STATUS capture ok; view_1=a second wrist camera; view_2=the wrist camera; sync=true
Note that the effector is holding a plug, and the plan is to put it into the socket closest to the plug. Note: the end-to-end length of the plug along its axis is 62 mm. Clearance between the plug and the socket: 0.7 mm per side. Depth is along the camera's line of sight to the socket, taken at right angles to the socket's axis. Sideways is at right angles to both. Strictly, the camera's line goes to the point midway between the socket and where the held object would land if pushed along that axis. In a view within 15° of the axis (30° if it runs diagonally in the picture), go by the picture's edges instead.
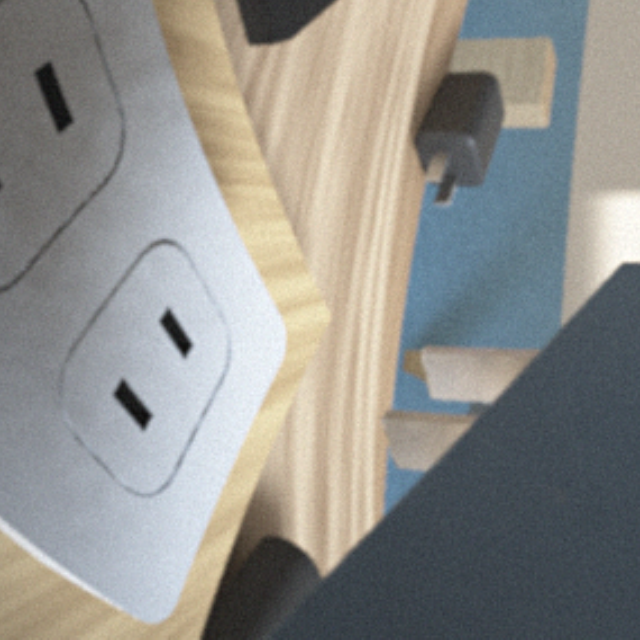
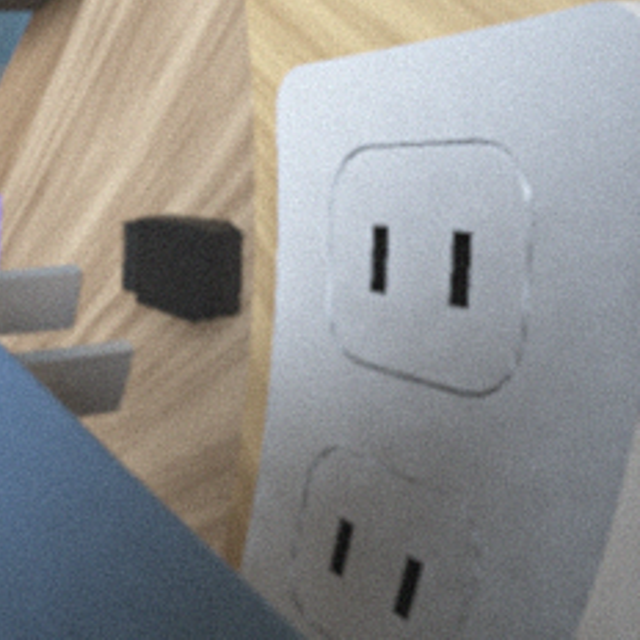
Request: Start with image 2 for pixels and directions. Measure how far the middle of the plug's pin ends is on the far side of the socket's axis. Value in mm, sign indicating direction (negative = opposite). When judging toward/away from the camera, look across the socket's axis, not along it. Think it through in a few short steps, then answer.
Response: Image 2: tip at (101, 333), socket at (418, 264)
Image 1: tip at (408, 403), socket at (155, 368)
Let g be the gap along the axis, d the offset away from image 2's camera, and s the offset downward in image 2
s ≈ 0.6 mm
In image 2 it looks 27.5 mm out along the axis: 0.68 g + 0.73 d = 27.5
In image 1 it looks -1.8 mm across the axis (down is positive): -0.96 d - 0.27 s = -1.8
Solving: g = 38.6 mm, d = 1.7 mm
Answer: 1.7

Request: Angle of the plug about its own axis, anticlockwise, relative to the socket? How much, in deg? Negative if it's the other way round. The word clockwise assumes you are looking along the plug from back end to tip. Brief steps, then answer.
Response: Across its tip, its midline runs from (95, 362) to (106, 302)
Matched to the socket, that would run from (99, 367) to (102, 298)
So it's rolled about 20° clockwise
Answer: -20

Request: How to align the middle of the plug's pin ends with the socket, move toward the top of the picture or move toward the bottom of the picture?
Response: Up

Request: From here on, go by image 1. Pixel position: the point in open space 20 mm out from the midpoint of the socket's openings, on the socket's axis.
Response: (268, 396)

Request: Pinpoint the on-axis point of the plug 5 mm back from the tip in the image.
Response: (452, 406)

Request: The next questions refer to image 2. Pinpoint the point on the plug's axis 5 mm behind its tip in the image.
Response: (47, 339)

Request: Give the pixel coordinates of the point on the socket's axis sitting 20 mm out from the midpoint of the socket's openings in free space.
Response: (280, 296)

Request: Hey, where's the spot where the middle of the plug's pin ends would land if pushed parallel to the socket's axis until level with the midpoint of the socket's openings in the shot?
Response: (408, 273)

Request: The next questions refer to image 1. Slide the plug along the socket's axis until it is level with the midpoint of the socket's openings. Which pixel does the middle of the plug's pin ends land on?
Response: (156, 354)

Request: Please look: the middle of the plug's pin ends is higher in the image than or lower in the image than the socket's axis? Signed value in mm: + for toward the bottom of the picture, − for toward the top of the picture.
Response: -1.8

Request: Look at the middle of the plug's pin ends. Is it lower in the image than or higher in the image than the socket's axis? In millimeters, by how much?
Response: Higher, 1.8 mm
